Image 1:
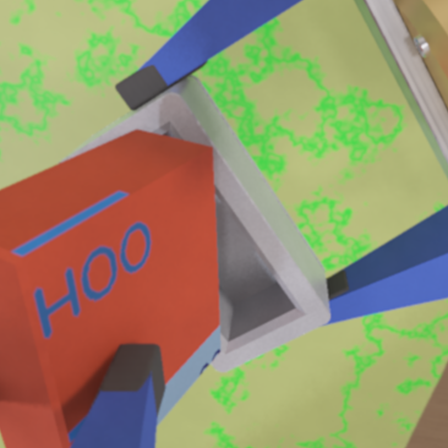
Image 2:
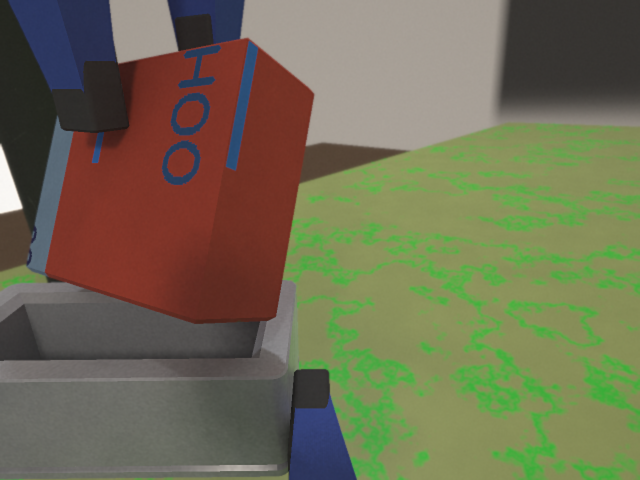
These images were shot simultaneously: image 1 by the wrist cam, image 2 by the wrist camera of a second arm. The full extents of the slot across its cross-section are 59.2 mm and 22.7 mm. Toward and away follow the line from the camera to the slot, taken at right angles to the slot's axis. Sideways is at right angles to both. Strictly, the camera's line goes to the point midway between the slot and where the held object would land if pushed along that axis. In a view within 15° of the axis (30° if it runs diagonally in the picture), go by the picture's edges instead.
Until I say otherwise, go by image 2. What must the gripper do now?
Tilt the held block's back end 21° to the left and 18° nearer to the camera, pivoting on its leading end. Roll it 34° anticlockwise, as seen from its back end. Shift the held block 4 mm to the left and 3 mm further from the camera. Then guide it straight in.

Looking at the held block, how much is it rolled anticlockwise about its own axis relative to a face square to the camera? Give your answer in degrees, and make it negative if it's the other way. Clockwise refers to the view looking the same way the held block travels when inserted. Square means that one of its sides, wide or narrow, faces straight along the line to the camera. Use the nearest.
36

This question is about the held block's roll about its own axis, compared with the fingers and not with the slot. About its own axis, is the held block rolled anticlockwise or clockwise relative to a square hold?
Clockwise

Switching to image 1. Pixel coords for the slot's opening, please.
(200, 248)

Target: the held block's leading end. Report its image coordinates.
(184, 245)

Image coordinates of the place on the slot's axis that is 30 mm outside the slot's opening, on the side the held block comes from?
(176, 321)

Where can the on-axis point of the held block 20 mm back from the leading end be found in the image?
(126, 292)

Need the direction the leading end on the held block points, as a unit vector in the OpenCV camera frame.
[0.46, -0.39, 0.80]

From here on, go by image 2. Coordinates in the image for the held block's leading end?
(140, 294)

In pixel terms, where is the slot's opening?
(122, 320)

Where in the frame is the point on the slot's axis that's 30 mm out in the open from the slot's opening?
(93, 186)

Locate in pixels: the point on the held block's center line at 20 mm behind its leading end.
(158, 201)

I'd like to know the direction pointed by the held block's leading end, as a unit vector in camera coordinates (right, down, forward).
[-0.17, 0.98, -0.06]

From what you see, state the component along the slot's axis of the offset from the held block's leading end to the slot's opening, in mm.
7

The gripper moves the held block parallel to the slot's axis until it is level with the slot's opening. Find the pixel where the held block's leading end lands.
(146, 321)

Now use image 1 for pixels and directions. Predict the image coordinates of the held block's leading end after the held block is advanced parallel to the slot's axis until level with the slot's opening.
(189, 233)

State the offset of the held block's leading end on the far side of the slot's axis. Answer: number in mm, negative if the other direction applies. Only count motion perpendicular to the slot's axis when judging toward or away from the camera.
-3

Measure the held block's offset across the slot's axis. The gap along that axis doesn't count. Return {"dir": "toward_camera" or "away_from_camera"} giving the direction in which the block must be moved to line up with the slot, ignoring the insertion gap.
{"dir": "away_from_camera"}
